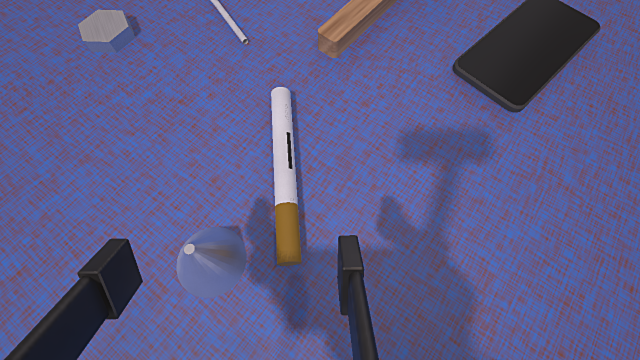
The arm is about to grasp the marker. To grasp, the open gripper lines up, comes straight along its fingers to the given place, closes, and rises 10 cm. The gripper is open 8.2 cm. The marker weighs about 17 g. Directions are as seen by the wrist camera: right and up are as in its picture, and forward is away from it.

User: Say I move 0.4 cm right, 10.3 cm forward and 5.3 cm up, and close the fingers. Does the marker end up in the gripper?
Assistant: Yes.

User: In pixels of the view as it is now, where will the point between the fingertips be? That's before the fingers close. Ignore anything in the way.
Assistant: (280, 151)

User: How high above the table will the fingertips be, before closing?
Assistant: 1.5 cm

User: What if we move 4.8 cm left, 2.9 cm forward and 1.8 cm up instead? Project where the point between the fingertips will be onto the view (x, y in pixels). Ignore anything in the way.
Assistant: (157, 208)

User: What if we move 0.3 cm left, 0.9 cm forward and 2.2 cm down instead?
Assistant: (235, 303)

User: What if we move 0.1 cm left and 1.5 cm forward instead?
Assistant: (243, 251)

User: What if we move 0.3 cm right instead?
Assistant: (245, 258)
